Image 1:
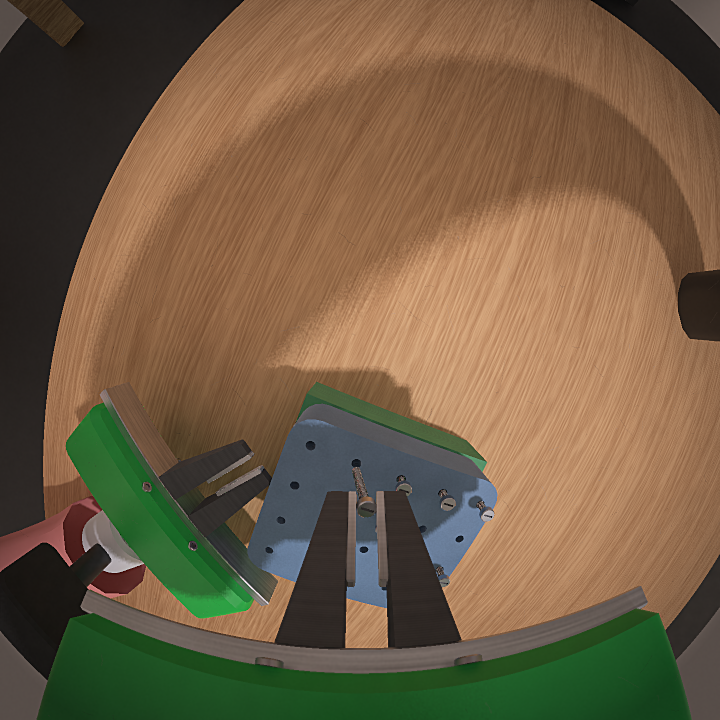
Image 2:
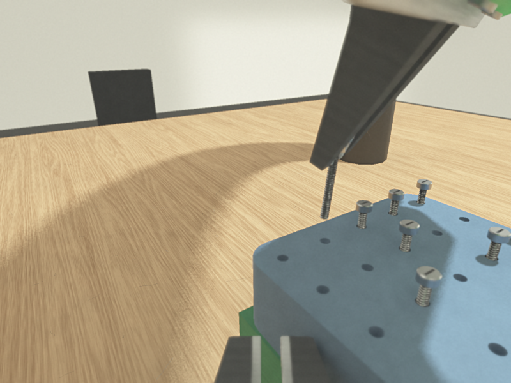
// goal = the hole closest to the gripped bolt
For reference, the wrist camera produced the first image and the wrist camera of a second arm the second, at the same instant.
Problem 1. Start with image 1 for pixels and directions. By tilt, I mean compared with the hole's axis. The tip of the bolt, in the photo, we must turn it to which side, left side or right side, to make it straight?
right

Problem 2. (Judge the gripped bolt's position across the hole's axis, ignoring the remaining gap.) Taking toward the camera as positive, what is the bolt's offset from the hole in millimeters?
1.0 mm

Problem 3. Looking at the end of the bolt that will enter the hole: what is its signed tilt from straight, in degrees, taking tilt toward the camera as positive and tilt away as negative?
2°
